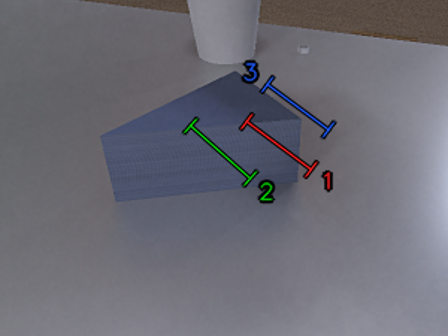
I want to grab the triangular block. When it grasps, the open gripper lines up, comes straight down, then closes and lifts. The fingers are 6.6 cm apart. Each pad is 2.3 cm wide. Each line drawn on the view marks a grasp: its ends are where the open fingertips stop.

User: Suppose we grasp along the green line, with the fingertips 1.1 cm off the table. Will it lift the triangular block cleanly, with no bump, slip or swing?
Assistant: Yes
